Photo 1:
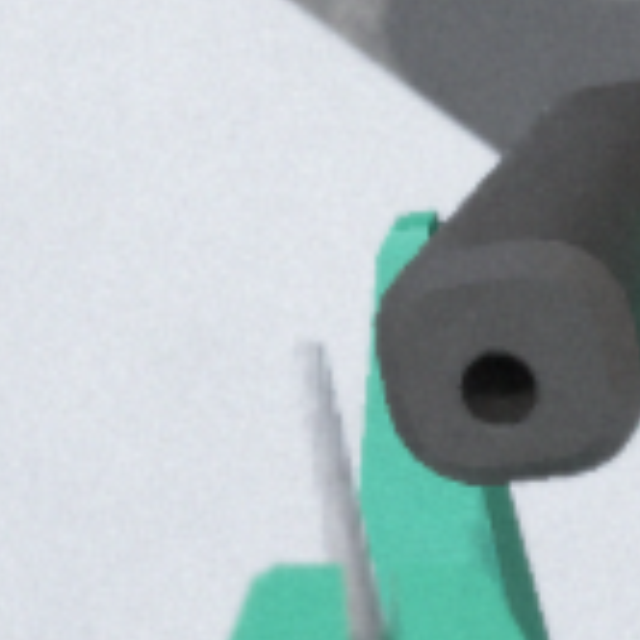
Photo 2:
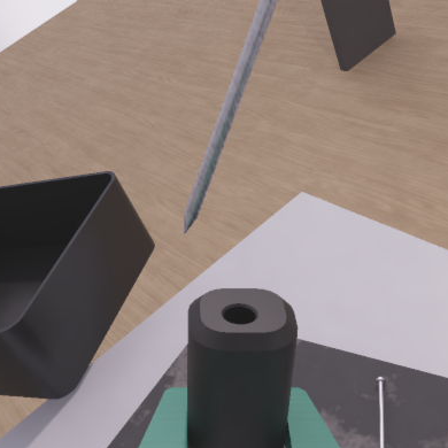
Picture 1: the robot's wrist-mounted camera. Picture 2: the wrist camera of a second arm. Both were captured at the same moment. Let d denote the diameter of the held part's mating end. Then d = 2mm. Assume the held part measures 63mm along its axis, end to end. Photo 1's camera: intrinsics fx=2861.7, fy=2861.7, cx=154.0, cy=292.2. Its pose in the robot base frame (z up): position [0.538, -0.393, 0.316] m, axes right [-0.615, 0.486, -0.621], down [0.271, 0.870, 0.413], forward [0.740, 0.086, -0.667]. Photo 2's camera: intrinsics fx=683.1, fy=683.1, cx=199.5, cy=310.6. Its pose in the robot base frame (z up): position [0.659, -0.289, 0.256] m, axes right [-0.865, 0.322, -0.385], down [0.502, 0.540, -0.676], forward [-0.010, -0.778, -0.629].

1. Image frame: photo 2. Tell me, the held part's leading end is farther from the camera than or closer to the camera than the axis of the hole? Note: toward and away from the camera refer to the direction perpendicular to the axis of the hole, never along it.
Farther
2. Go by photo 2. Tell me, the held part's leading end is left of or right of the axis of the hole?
Left
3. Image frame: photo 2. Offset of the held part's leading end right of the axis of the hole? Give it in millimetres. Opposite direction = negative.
-8
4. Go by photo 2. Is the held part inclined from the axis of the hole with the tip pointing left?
Yes
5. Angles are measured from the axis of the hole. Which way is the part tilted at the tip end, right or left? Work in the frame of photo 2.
Left
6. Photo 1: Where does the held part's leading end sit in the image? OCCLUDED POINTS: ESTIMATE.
(307, 343)
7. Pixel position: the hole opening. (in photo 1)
(497, 391)
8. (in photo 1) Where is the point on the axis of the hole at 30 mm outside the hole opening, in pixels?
(380, 567)
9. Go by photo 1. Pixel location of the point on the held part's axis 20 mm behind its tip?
(326, 443)
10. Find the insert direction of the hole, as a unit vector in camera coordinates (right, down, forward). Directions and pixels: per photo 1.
[0.31, -0.26, 0.92]
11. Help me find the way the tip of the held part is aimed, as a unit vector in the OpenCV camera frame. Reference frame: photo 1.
[0.00, -0.24, 0.97]
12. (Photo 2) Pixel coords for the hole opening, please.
(239, 313)
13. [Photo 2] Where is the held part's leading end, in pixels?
(184, 233)
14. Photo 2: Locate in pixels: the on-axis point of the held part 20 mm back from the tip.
(231, 103)
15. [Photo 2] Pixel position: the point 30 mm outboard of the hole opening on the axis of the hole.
(251, 106)
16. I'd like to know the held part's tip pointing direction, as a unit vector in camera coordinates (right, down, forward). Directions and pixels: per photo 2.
[-0.32, 0.77, 0.56]
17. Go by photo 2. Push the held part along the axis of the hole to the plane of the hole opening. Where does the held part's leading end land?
(184, 288)
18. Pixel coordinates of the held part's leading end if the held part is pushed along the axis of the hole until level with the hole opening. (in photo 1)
(346, 300)
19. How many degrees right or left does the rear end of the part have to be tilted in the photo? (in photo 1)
18° left.
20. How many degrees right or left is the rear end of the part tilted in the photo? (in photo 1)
18° right.
